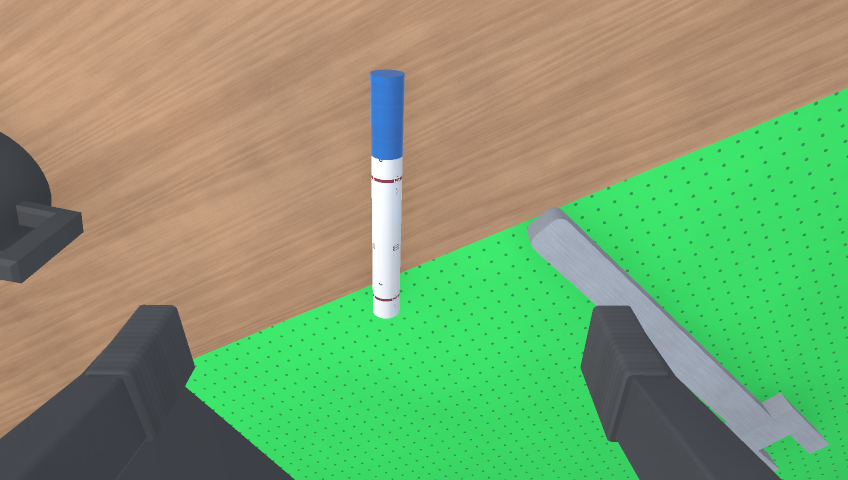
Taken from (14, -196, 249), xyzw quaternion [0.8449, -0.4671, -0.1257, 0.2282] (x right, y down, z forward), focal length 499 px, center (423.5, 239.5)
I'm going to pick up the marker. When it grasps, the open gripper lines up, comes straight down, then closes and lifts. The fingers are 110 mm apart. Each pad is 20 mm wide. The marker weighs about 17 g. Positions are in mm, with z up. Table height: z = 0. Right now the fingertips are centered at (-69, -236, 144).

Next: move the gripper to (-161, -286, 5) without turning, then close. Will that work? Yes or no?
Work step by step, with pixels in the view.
Open fingertips: (307, 315) and (484, 315)
Their height above the table: 5 mm
Way in: clear.
The fingers overlap it by 11 mm from their tips.
Width at the pads: 15 mm
Once gripped, the pads press on it head-on.
Weight: about 17 g
Center of mass: (386, 206), 69 mm horizontally from the middle of where it's gripped
The pads can hold that.
Answer: Yes
